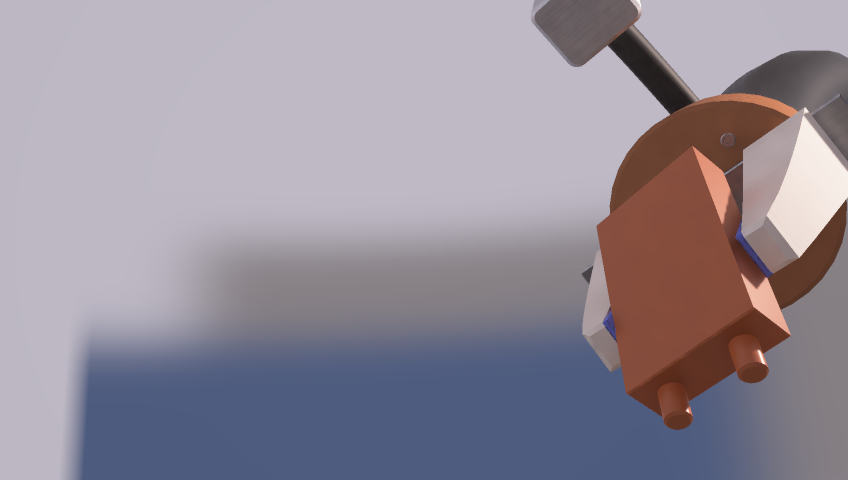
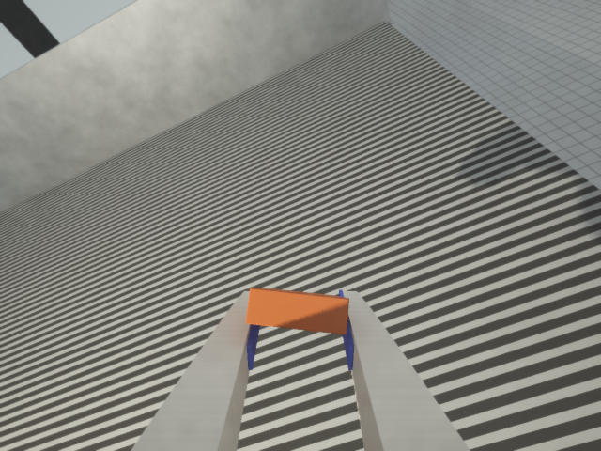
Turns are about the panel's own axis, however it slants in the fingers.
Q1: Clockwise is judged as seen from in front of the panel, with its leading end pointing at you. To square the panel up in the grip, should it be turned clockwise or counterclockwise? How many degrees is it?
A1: Clockwise, 6.1°
